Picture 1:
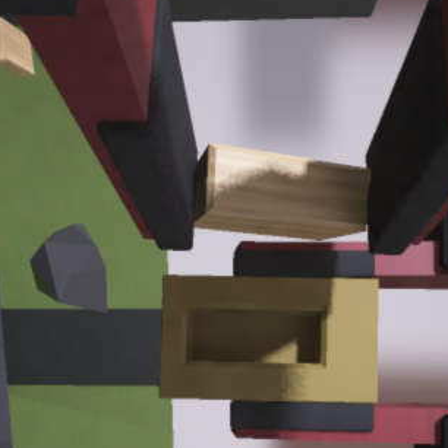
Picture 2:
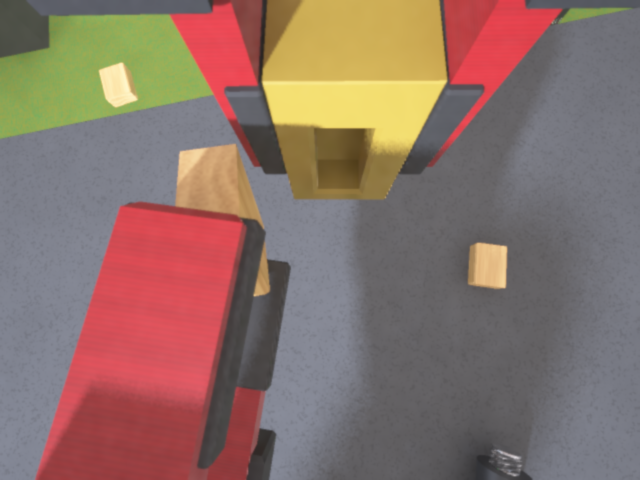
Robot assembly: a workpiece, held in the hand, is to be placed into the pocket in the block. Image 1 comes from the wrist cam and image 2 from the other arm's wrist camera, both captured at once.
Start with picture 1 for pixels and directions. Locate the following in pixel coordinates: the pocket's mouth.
(253, 335)

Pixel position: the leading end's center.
(257, 208)

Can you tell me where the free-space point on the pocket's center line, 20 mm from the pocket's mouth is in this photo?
(253, 326)

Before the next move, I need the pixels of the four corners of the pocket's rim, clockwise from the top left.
(186, 307), (322, 310), (321, 363), (185, 360)

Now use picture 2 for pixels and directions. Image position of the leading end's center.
(229, 192)

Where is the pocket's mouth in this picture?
(340, 168)

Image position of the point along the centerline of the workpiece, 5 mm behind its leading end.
(229, 209)

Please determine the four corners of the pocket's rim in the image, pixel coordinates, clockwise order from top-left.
(313, 131), (376, 131), (358, 192), (317, 192)

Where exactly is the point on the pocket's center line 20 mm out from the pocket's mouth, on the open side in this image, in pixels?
(341, 253)

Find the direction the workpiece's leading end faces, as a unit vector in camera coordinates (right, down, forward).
[-0.17, -0.85, 0.50]

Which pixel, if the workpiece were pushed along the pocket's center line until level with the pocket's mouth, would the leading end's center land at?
(231, 167)

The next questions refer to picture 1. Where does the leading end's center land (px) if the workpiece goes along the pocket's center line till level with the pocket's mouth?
(257, 219)

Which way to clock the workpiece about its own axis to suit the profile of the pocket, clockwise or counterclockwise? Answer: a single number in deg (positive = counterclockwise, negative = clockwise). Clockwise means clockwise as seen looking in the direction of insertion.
0.9

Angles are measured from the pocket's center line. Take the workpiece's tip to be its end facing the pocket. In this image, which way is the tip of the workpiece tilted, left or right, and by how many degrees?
Left, 16.7 degrees

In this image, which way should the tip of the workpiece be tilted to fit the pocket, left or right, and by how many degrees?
Right, 16.7 degrees

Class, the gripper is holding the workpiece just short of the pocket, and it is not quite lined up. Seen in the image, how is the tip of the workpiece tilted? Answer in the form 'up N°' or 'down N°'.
up 11.1°

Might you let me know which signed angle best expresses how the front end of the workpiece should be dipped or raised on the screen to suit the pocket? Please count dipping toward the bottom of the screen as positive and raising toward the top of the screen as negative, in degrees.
+11.1°

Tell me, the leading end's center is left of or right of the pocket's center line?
Right

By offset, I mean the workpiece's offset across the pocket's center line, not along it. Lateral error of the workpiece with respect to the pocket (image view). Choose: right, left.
Right

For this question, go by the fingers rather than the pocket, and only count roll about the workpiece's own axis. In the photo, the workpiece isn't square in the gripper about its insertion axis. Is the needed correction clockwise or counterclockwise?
Counterclockwise

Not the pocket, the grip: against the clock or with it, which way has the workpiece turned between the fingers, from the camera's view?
with

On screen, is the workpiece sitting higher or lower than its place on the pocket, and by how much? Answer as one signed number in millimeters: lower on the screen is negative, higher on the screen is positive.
+25.3 mm

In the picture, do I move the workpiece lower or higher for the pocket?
Move it lower in the picture.

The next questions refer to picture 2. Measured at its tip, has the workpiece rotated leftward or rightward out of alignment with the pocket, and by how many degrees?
Leftward, 8.2°

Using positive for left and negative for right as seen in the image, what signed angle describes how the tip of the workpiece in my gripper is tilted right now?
8.2°
